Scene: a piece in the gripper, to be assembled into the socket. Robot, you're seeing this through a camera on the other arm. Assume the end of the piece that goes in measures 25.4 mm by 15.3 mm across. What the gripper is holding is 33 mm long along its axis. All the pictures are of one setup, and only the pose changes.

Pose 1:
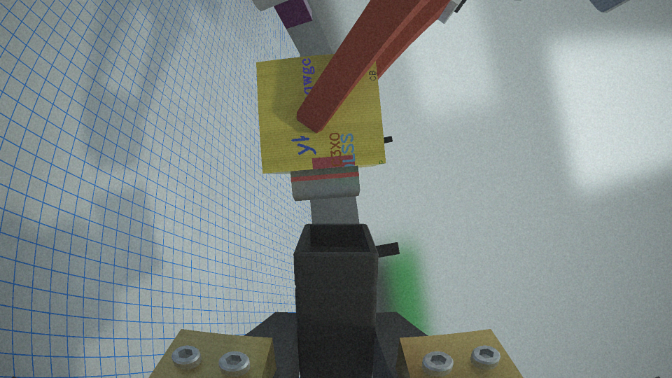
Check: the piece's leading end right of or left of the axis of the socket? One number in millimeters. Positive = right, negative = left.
-2.0
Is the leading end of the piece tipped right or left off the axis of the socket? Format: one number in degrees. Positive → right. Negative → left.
5
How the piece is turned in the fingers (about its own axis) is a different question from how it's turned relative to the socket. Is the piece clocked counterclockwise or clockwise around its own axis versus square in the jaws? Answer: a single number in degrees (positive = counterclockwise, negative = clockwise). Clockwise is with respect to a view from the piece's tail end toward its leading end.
0
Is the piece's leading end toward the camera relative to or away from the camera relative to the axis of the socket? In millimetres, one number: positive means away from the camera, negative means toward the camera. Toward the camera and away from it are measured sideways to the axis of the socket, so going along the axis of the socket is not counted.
2.2
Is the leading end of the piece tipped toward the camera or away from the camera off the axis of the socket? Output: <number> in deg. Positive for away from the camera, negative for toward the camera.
-5
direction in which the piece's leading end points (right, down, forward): [0.08, 1.00, 0.04]

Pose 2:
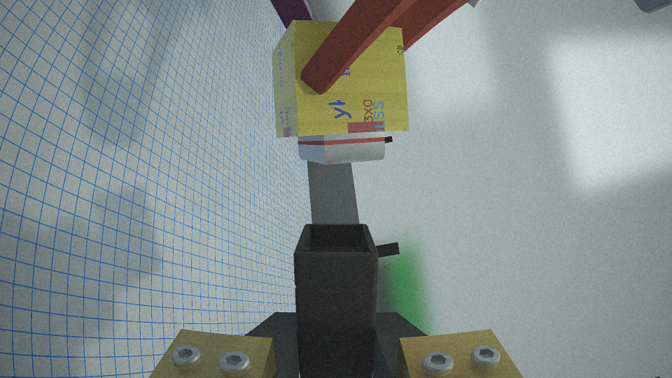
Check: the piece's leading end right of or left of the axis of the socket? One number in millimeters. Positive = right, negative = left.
0.5
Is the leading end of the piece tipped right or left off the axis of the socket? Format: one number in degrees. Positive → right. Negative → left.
3
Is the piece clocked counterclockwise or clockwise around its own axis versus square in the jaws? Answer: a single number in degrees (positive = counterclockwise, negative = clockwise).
26
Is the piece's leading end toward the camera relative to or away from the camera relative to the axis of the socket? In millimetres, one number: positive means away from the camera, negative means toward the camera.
5.2
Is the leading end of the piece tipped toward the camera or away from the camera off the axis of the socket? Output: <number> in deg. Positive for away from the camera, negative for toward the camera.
2
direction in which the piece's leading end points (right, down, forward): [0.06, 0.98, 0.17]

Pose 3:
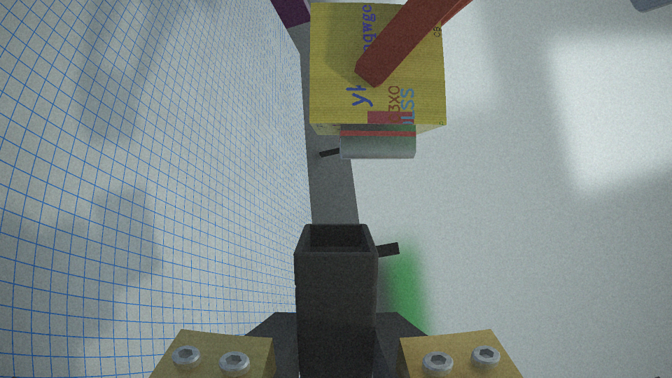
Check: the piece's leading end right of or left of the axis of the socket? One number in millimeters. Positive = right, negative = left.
8.9
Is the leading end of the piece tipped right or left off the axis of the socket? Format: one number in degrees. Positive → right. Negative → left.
0
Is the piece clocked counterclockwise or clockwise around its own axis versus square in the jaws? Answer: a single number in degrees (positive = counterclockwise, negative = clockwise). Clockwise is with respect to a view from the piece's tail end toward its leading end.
0
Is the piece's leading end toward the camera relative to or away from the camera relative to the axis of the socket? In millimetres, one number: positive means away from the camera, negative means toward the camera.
-4.8
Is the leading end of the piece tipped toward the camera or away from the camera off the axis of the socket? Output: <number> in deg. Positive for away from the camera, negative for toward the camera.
-3
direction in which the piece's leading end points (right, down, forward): [0.00, 1.00, 0.08]

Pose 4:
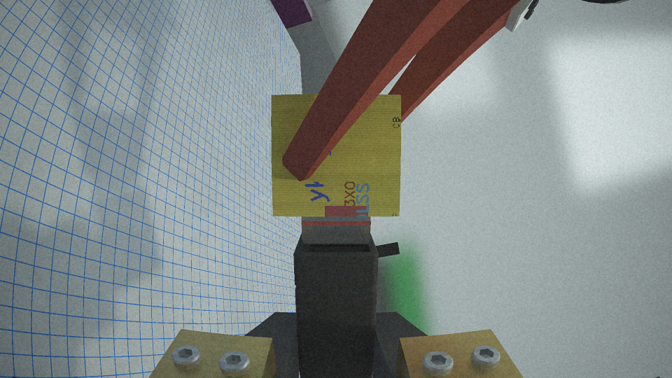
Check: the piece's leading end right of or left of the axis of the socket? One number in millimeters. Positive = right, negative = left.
0.0
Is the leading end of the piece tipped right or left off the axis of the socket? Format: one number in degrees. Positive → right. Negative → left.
0
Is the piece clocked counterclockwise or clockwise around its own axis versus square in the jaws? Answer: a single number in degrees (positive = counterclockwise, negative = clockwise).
21
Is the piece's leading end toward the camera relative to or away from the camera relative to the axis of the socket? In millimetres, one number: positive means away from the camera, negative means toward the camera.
0.0
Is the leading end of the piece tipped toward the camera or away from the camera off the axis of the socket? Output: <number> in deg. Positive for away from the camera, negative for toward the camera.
0
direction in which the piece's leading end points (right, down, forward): [0.00, 0.99, 0.14]

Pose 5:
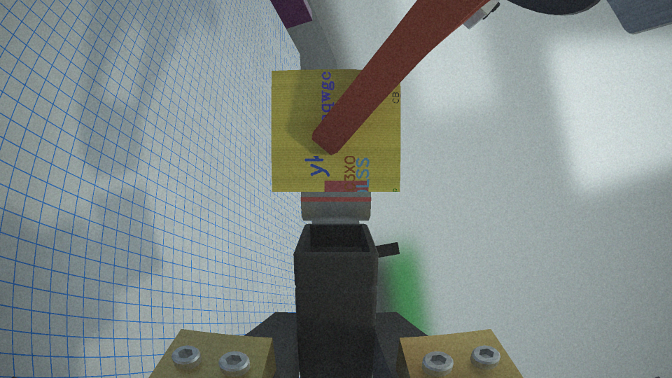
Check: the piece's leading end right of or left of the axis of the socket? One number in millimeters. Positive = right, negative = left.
0.0
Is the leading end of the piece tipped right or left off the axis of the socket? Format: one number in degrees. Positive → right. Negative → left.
0
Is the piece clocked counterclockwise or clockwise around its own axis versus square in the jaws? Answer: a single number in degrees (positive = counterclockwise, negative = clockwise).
0
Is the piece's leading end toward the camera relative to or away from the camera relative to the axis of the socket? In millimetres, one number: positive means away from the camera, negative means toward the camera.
0.0
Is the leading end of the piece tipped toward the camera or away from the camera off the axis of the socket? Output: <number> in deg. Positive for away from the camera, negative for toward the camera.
0
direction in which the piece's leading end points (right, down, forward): [0.00, 0.99, 0.13]

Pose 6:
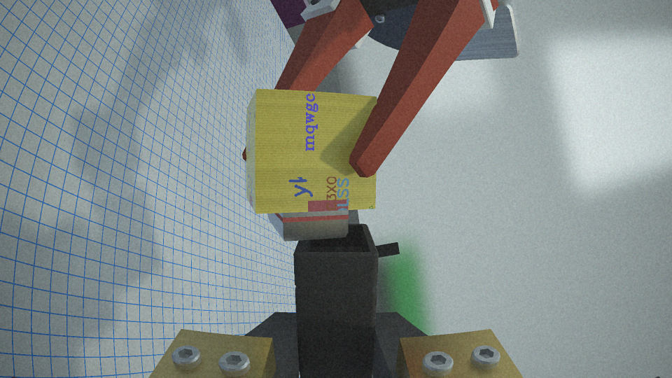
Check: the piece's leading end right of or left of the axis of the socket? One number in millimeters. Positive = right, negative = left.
-8.6
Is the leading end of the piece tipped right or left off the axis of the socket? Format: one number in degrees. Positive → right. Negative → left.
-1
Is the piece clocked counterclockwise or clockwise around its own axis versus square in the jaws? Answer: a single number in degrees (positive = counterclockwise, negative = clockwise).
-31
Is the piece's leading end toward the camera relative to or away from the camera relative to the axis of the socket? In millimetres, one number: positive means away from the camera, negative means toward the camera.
0.6
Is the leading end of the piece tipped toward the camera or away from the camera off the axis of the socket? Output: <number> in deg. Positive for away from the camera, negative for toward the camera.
-2
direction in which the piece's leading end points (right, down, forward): [-0.01, 1.00, 0.10]

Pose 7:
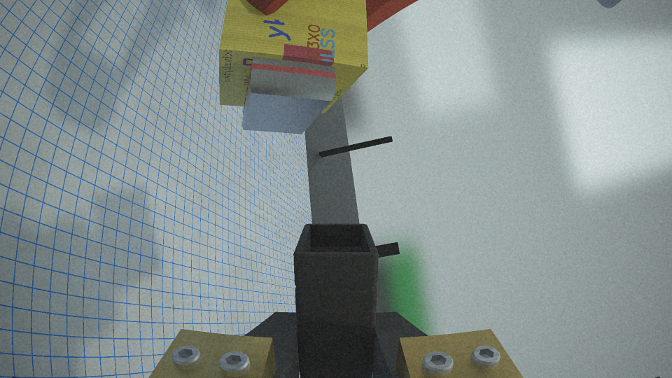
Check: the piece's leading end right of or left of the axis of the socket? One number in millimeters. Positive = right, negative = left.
-12.6
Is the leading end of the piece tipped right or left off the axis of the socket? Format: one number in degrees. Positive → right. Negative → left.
-1
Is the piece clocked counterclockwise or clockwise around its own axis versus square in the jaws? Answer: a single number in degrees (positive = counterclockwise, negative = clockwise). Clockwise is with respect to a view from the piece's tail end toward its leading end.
19
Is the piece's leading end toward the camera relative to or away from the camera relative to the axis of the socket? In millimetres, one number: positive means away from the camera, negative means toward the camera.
-13.7
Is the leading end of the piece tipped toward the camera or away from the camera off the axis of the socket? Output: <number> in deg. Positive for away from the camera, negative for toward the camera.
-13
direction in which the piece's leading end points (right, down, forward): [-0.01, 0.99, -0.10]

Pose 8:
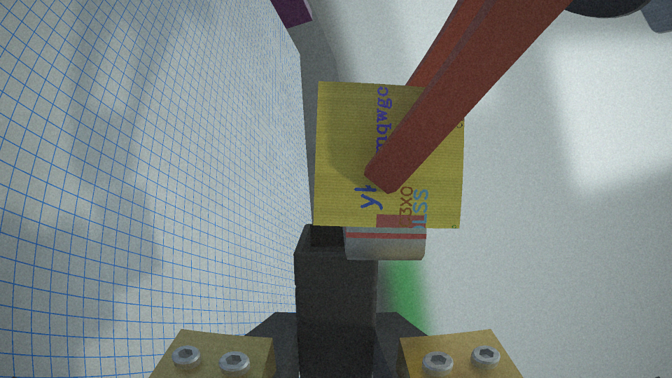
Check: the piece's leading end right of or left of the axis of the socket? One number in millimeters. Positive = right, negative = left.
10.1
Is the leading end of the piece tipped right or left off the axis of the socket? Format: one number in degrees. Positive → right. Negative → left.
-2
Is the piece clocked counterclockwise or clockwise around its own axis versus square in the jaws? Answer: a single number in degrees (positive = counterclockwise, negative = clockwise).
0
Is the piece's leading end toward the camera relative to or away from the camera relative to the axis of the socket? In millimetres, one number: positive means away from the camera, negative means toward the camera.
-11.4
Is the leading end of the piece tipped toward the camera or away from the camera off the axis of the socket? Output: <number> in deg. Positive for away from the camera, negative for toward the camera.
-4
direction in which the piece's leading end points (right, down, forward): [-0.03, 1.00, 0.07]
